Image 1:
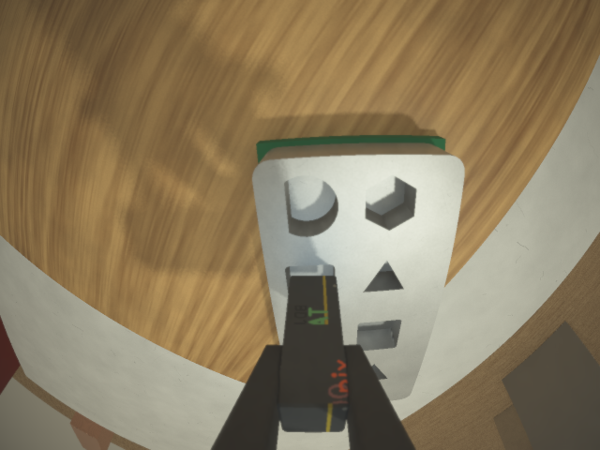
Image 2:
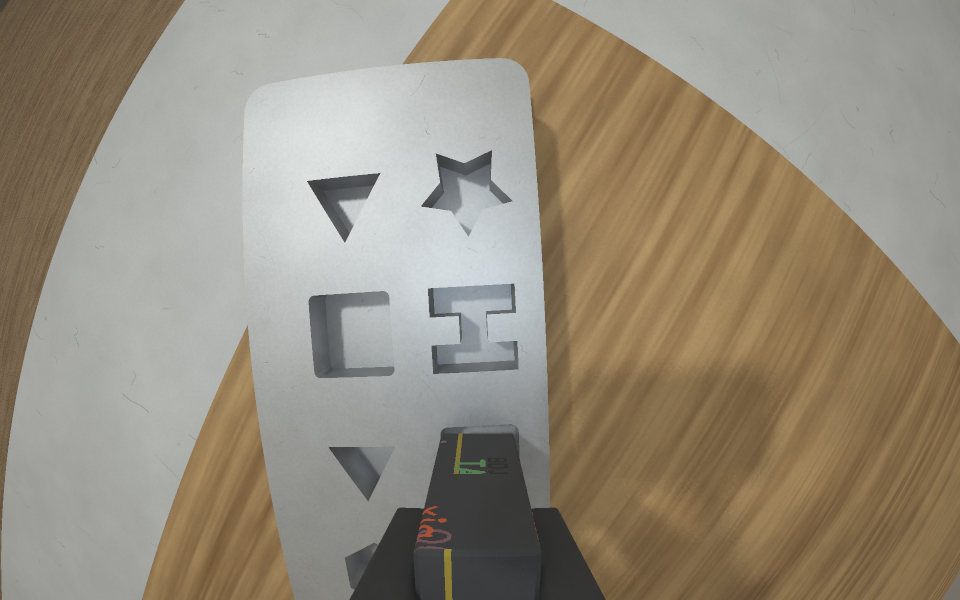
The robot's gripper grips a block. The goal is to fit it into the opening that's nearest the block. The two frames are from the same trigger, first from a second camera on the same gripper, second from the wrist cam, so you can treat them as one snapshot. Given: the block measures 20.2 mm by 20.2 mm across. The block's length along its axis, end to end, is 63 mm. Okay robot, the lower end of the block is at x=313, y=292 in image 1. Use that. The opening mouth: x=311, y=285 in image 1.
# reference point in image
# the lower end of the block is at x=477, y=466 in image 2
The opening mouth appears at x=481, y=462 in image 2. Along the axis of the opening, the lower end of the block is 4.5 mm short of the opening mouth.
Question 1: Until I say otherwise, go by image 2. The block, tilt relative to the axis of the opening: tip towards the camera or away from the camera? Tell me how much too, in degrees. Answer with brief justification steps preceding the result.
Tip at x=477, y=466
50 mm back along its center line: x=477, y=562
If it were straight, that would be at x=477, y=562
The difference has a component of 0.0 px towards the camera
At about 4.34 px/mm, that's 0.0 / 4.34 = 0.0 mm
Its tail end leans asin(0.0 / 50) = 0° that way
Answer: 0 degrees
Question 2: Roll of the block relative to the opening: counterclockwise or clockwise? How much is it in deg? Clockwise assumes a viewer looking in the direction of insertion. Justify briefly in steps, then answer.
Across its tip, its midline runs from x=444, y=466 to x=510, y=466
Matched to the opening, that would run from x=444, y=467 to x=510, y=464
So it's rolled about 3° clockwise
Answer: Clockwise, 3 degrees
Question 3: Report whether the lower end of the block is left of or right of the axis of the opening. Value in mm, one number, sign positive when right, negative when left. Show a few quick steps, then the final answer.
Tip at x=477, y=466, opening at x=481, y=462
Gap along the axis ≈ 4.5 mm
Pushed straight in, it lands at x=477, y=460
Its miss has a component of 3.5 px left
Scale that way ≈ 3.46 px/mm
Offset = 3.5 / 3.46 = 1.0 mm
Answer: -1.0
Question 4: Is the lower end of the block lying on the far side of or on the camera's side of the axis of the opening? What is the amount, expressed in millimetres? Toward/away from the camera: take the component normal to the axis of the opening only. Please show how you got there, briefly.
Image 2: tip at x=477, y=466, opening at x=481, y=462
Image 1: tip at x=313, y=292, opening at x=311, y=285
Let g be the gap along the axis, d the offset away from image 2's camera, and s the offset to the right in image 2
s ≈ -1.0 mm
In image 2 it looks 1.1 mm out along the axis: 0.36 g + 0.93 d + 0.01 s = 1.1
In image 1 it looks 3.2 mm out along the axis: 0.61 g - 0.79 d + 0.02 s = 3.2
Solving: g = 4.5 mm, d = -0.6 mm
Answer: Camera's side, 0.6 mm
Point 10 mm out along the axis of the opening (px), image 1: x=310, y=299
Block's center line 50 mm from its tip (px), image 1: x=313, y=387
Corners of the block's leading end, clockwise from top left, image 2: x=444, y=435, x=511, y=435, x=509, y=495, x=445, y=495
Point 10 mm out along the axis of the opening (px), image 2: x=481, y=475
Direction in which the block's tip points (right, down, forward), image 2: [0.00, -0.06, 1.00]
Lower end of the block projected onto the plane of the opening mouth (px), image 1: x=313, y=286
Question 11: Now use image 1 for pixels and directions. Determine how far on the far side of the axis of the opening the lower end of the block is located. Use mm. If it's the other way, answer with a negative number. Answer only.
+0.6
